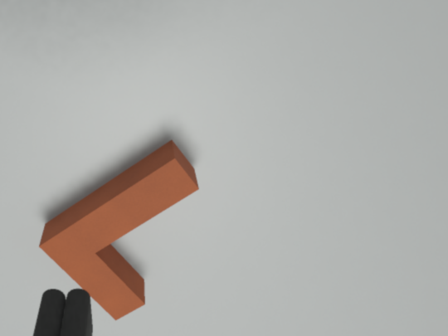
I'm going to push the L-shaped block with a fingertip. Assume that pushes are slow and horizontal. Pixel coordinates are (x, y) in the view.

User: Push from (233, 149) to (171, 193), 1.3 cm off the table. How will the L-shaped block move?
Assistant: It slides along with almost no turn.

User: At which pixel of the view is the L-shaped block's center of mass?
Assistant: (113, 232)
